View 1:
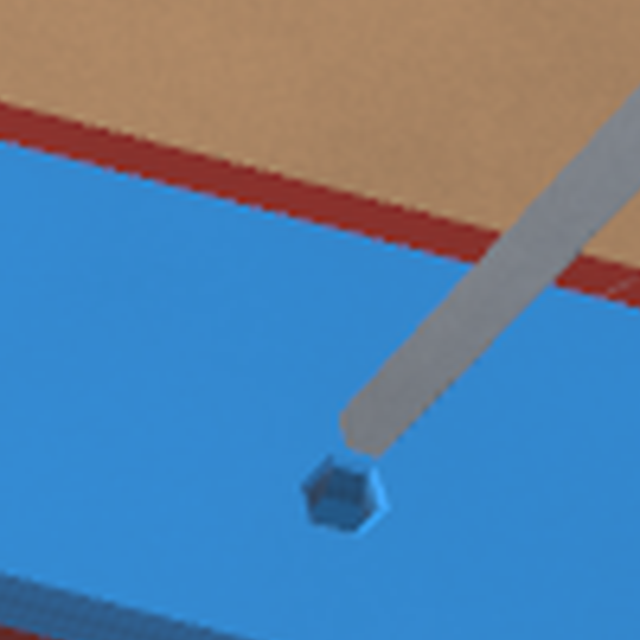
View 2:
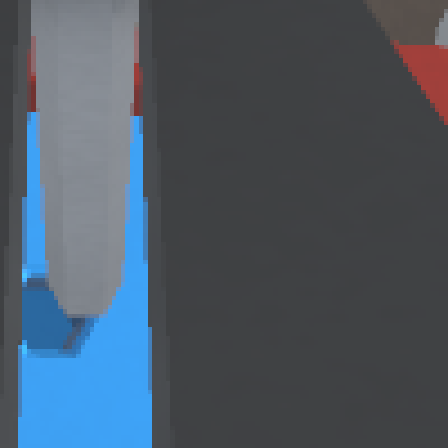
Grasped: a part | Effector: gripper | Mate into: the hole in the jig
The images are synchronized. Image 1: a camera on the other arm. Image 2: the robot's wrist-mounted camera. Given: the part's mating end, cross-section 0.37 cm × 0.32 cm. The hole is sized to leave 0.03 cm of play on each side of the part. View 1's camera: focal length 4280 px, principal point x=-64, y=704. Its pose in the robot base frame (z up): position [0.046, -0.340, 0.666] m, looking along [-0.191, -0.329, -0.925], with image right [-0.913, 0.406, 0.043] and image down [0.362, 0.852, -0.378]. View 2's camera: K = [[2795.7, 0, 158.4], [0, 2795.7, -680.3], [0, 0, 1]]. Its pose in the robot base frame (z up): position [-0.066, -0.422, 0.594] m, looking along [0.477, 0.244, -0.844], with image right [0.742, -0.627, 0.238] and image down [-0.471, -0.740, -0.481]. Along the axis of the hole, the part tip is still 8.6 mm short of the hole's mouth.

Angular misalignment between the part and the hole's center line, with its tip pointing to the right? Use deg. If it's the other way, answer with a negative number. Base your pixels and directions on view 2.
12
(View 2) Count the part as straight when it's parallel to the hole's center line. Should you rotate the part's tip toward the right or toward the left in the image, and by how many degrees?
Toward the left, 12°
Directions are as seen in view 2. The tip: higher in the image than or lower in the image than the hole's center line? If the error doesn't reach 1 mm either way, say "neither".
neither
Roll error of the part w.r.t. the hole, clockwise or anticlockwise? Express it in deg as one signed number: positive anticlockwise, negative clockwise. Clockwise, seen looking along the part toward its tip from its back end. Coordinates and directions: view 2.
0
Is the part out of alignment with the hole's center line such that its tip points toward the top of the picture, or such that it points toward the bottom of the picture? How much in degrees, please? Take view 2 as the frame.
0 degrees
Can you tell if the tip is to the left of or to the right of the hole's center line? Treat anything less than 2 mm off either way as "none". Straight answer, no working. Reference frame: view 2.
none
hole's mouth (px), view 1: x=344, y=496
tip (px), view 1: x=367, y=428
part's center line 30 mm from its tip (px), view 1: x=577, y=204
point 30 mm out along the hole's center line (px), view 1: x=423, y=244
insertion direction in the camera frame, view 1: [-0.04, 0.38, 0.92]
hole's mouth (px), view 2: x=51, y=310
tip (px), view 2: x=85, y=282
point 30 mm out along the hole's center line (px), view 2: x=196, y=183
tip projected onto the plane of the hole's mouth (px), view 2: x=49, y=314
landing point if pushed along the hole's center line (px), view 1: x=346, y=494
